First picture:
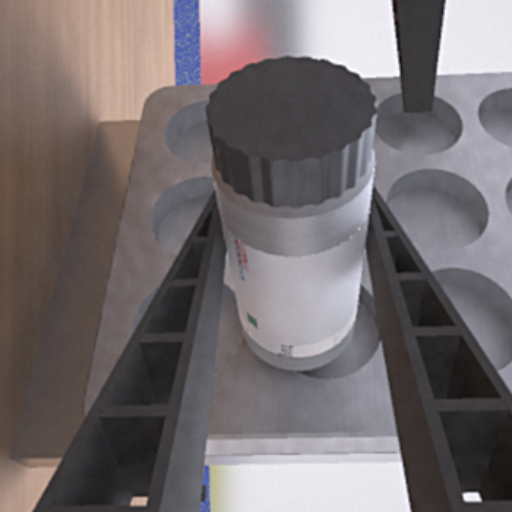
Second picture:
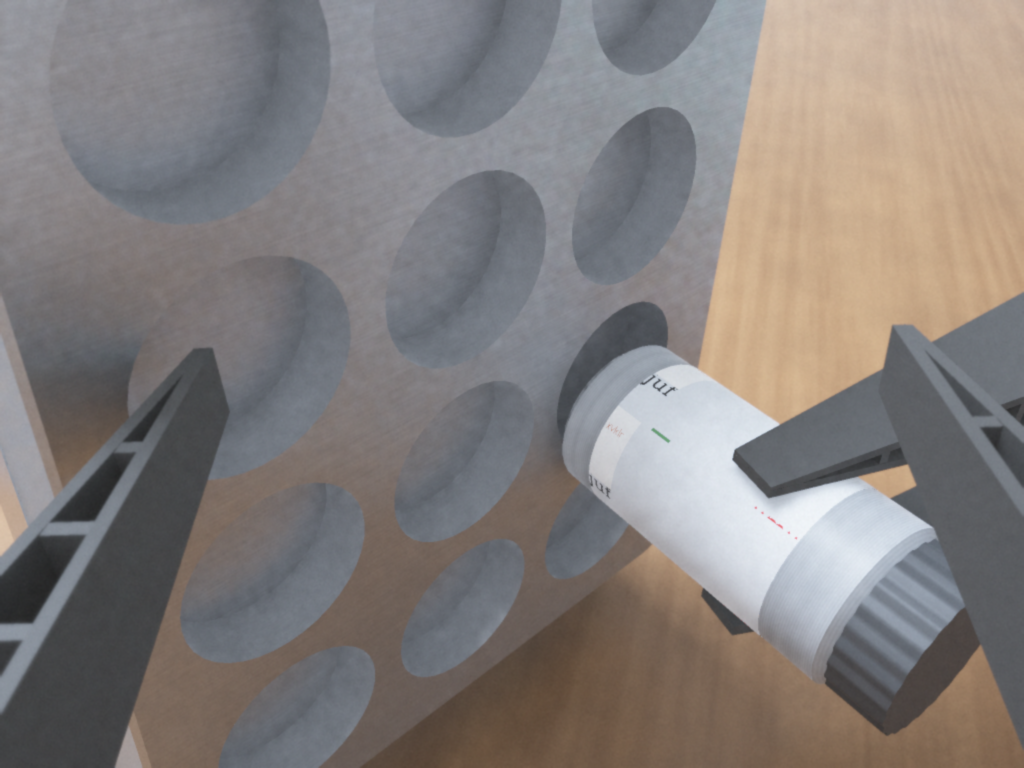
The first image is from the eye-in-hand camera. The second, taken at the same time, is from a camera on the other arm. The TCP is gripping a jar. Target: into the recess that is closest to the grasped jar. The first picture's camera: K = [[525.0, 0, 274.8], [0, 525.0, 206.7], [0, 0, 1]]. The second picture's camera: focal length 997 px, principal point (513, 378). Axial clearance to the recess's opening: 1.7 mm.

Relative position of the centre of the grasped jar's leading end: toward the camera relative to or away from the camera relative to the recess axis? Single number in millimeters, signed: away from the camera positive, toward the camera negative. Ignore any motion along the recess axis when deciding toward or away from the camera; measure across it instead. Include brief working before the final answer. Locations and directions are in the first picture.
The first picture: leading end at (297, 320), recess at (324, 321)
The second picture: leading end at (616, 409), recess at (614, 376)
Let g be the gap along the axis, d the offset away from the first picture's camera, and s the offset to the right in the first picture
s ≈ -8.2 mm
In the first picture it looks -0.2 mm out along the axis: 0.4 g + 0.91 d + 0.06 s = -0.2
In the second picture it looks 4.2 mm out along the axis: 0.87 g - 0.38 d - 0.31 s = 4.2
Solving: g = 1.7 mm, d = -0.4 mm
=> -0.4
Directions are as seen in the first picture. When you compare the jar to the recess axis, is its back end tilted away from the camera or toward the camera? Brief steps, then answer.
Leading end at (297, 320)
50 mm back along its center line: (294, 214)
If it were straight, that would be at (295, 231)
The difference has a component of 17.7 px away from the camera
At about 3.51 px/mm, that's 17.7 / 3.51 = 5.0 mm
Its back end leans asin(5.0 / 50) = 6° that way, so its leading end points toward the camera
=> away
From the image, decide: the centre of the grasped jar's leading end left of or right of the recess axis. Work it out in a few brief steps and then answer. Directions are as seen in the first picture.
Leading end at (297, 320), recess at (324, 321)
Gap along the axis ≈ 1.7 mm
Pushed straight in, it lands at (297, 322)
Its miss has a component of 26.3 px left
Scale that way ≈ 3.21 px/mm
Offset = 26.3 / 3.21 = 8.2 mm
=> left
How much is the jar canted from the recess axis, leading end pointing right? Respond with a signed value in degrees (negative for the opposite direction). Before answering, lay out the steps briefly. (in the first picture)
Leading end at (297, 320)
50 mm back along its center line: (294, 214)
If it were straight, that would be at (295, 231)
The difference has a component of 1.4 px left
At about 4.24 px/mm, that's 1.4 / 4.24 = 0.3 mm
Its back end leans asin(0.3 / 50) = 0° that way
=> 0
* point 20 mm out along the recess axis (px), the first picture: (326, 292)
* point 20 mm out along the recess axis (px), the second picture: (687, 421)
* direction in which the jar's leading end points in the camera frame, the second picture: [-0.61, -0.49, 0.62]
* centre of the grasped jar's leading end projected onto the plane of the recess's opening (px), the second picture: (611, 406)
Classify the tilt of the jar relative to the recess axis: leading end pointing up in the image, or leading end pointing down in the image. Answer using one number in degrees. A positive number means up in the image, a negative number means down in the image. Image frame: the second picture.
4
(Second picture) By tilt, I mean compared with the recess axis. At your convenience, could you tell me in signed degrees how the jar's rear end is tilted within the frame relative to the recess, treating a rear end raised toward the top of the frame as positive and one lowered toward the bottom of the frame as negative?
-4°
